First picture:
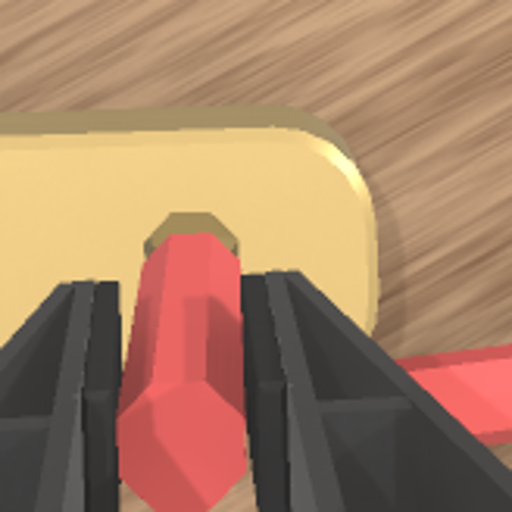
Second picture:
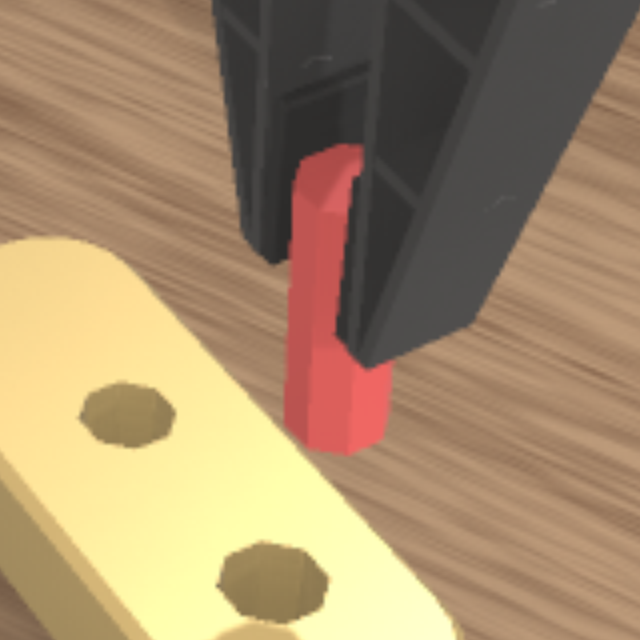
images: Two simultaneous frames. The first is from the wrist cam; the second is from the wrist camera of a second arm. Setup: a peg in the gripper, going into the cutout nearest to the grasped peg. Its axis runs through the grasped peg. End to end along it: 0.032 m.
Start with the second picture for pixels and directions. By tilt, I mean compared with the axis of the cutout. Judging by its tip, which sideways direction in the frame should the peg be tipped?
Left

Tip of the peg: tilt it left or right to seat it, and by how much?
Left by 3°

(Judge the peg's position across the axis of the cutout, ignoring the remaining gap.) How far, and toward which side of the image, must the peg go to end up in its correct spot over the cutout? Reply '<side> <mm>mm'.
left 4.4mm

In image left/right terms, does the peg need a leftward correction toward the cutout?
Yes

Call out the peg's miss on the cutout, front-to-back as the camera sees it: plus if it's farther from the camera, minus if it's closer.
+2.6 mm

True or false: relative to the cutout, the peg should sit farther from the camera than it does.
False

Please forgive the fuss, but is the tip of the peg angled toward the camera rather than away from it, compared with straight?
No
